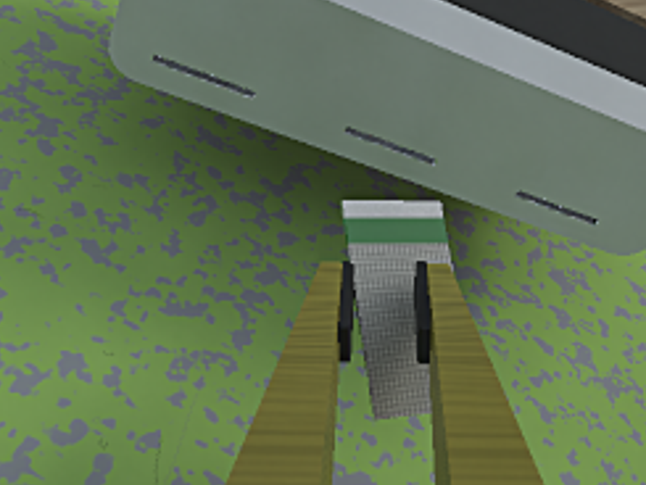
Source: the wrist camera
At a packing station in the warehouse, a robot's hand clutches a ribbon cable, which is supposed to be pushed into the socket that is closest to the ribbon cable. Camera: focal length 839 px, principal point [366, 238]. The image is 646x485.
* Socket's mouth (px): [391, 146]
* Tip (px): [391, 201]
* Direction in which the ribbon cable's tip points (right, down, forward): [-0.15, -0.95, 0.28]
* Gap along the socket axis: 34 mm
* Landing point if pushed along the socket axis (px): [391, 114]
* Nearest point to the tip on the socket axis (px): [391, 234]

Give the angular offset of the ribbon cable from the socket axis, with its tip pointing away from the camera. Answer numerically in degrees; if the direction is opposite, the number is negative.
-31

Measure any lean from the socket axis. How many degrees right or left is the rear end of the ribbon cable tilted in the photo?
9° right.

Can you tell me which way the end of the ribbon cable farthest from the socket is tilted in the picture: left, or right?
Right

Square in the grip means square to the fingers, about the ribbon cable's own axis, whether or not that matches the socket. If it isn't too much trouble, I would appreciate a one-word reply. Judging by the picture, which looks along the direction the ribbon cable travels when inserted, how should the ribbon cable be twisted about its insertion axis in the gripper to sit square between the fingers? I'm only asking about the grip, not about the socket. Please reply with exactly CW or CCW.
CCW

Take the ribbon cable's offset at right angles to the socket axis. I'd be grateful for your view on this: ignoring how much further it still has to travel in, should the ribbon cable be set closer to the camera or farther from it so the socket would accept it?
farther

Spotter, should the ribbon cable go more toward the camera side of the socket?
No
